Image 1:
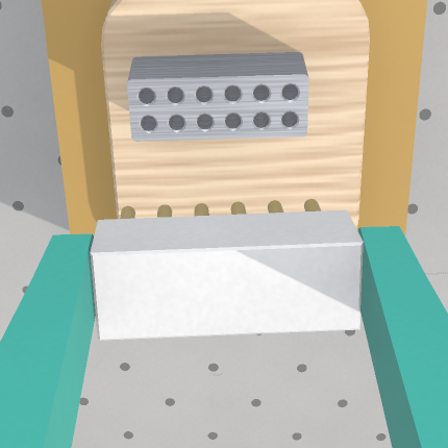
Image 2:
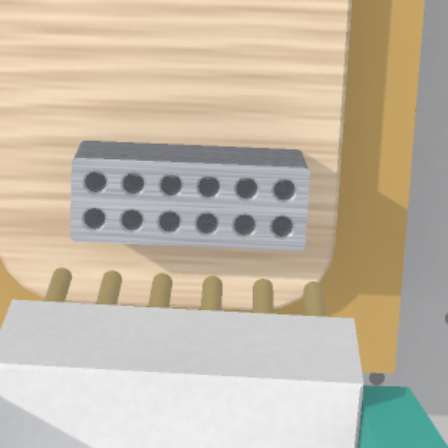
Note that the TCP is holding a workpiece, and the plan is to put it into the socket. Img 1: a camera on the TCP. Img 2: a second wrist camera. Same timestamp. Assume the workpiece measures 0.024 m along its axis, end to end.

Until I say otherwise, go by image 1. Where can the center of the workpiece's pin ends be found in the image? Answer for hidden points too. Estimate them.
(220, 226)
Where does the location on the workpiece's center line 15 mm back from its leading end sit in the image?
(224, 265)
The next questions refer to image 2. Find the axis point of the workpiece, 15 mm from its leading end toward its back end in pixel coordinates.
(178, 379)
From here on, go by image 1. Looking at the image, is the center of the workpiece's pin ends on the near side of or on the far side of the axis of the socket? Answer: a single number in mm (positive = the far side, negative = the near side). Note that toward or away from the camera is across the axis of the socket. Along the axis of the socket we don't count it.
0
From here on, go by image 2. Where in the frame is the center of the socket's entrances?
(189, 204)
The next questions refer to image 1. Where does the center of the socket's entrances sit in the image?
(218, 108)
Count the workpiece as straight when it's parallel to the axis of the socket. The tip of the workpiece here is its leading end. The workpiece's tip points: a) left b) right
a
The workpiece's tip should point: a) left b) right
b
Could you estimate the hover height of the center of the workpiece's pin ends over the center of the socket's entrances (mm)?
45
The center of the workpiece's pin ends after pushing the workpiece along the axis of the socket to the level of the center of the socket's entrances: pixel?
(218, 109)
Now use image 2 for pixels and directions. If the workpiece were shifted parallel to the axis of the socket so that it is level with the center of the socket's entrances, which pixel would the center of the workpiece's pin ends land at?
(189, 203)
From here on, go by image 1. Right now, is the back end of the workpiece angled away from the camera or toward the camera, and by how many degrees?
Toward the camera, 9 degrees
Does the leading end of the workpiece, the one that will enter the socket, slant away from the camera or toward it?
away
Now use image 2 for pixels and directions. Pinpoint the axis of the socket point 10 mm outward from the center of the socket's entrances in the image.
(188, 223)
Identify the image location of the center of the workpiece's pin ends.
(186, 306)
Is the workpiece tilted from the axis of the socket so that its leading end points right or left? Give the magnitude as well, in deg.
2 deg right
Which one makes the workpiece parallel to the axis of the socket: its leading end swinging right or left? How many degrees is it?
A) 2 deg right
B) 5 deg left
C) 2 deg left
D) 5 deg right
C
